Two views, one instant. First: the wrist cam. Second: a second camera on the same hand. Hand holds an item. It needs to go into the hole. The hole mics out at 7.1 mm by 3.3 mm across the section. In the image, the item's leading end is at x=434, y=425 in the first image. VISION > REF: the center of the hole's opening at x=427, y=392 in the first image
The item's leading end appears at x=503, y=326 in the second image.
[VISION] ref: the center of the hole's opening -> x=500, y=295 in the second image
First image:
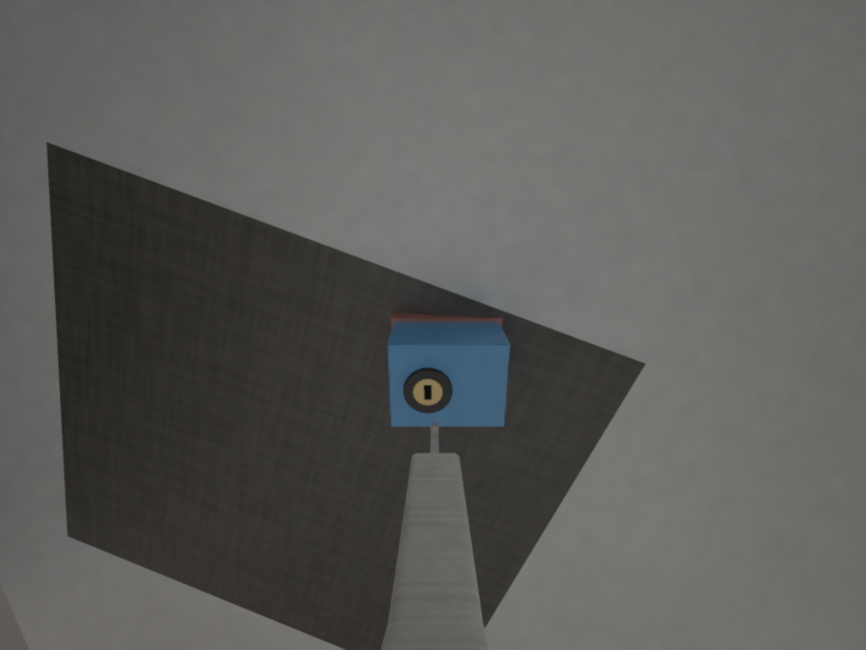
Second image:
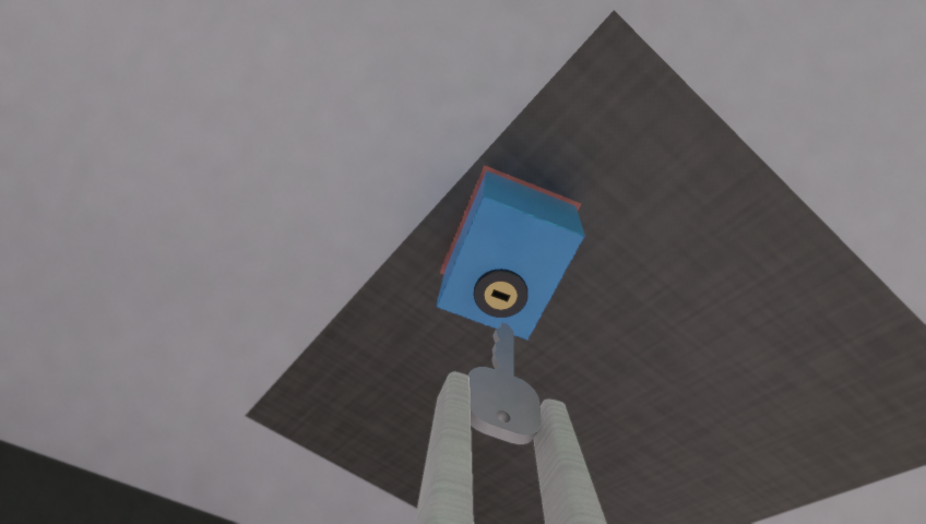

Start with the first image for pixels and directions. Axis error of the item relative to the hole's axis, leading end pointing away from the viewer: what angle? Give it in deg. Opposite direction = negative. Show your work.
If it were straight, the item would be seen about 33° from end-on
It's seen about 33° from end-on
Its tail end leans 33 - 33 = 0°
Final answer: 0
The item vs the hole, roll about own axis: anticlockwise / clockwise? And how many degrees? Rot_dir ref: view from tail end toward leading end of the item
0°
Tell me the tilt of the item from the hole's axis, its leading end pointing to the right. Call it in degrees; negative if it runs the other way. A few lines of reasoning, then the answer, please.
Leading end at x=434, y=425
10 mm back along its center line: x=434, y=441
If it were straight, that would be at x=434, y=441
The difference has a component of 0.0 px to the left
At about 2.93 px/mm, that's 0.0 / 2.93 = 0.0 mm
Its tail end leans asin(0.0 / 10) = 0° that way
Final answer: 0
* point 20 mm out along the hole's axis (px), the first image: x=426, y=417
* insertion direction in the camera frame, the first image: [0.00, -0.33, 0.94]
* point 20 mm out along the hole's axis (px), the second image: x=499, y=325
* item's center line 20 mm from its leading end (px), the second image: x=502, y=363
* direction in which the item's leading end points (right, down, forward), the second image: [0.09, -0.46, 0.88]
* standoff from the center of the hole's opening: 24.2 mm
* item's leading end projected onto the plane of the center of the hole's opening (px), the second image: x=504, y=290
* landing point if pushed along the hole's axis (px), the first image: x=434, y=393
